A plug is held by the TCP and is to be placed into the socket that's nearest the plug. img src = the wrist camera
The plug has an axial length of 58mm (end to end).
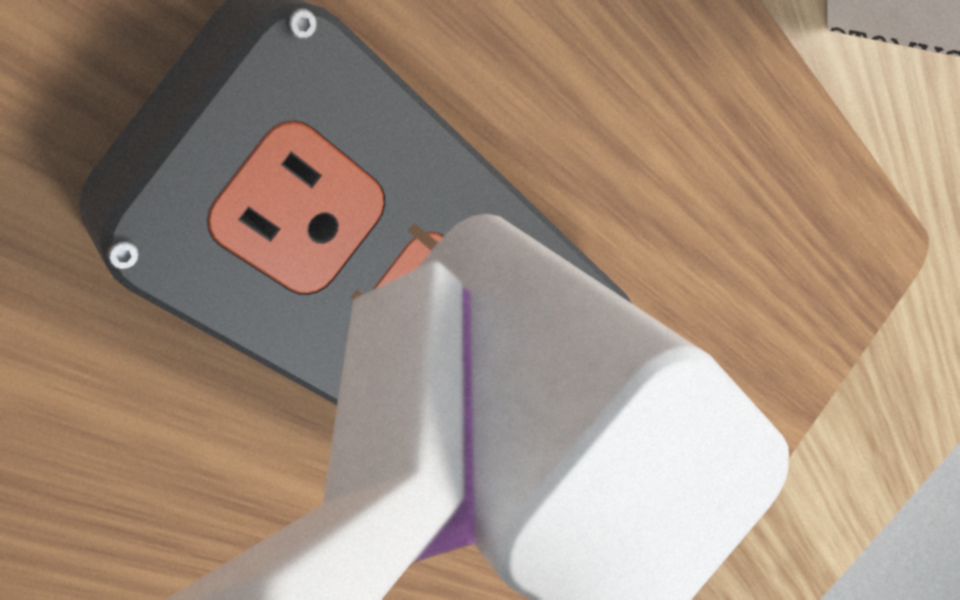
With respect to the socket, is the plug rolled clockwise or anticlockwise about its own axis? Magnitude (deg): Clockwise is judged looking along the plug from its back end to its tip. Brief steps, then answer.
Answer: Across its tip, its midline runs from (386, 323) to (447, 252)
Matched to the socket, that would run from (387, 324) to (446, 251)
So it's rolled about 2° clockwise
=> Clockwise, 2°
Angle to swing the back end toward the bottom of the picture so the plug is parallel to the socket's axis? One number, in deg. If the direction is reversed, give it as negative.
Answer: 0
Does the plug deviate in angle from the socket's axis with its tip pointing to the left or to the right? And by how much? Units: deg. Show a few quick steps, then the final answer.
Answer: Tip at (417, 288)
50 mm back along its center line: (616, 471)
If it were straight, that would be at (630, 464)
The difference has a component of 14.9 px to the left
At about 7.83 px/mm, that's 14.9 / 7.83 = 1.9 mm
Its back end leans asin(1.9 / 50) = 2° that way, so its tip points to the right
=> Right, 2°
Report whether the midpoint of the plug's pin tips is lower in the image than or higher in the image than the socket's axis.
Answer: Higher
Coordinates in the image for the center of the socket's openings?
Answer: (300, 212)
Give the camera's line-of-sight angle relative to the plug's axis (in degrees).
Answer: 36°
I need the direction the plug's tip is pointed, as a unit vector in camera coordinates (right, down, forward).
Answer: [-0.48, -0.40, 0.78]
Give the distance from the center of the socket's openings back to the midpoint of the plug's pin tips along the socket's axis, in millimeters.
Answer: 43.6 mm
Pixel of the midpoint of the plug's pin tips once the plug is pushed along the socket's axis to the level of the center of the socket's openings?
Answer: (310, 199)
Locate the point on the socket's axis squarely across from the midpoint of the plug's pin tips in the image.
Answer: (405, 303)
